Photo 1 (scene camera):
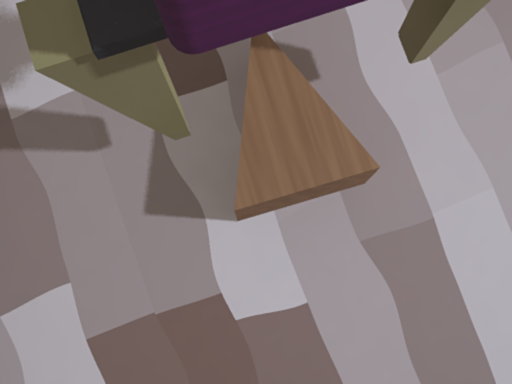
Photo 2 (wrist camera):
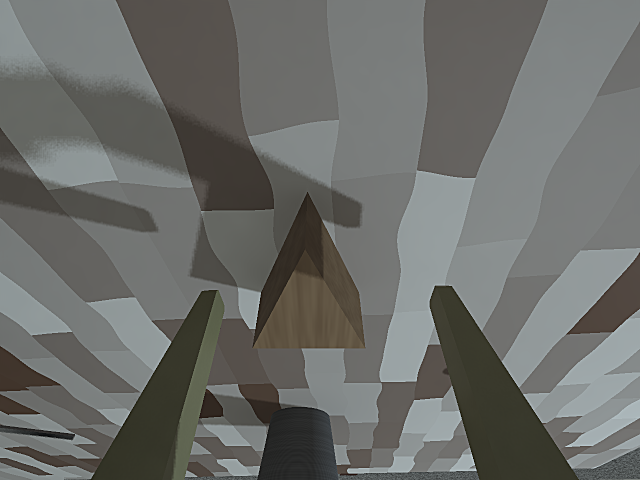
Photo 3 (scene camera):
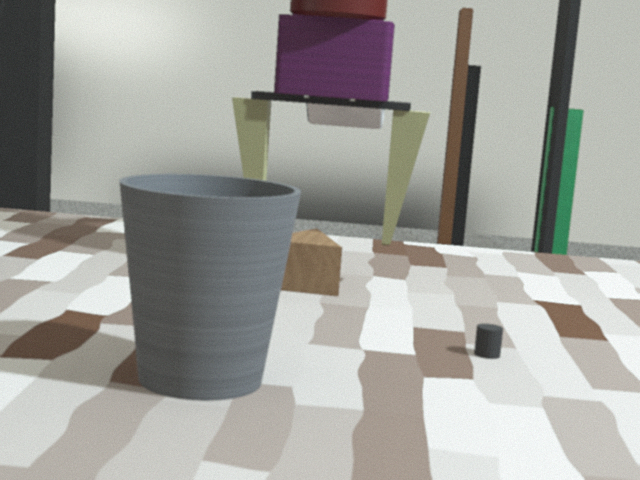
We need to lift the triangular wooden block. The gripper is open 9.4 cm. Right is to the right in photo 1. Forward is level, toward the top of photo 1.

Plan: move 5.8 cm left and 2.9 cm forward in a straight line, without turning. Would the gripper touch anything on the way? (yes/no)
no
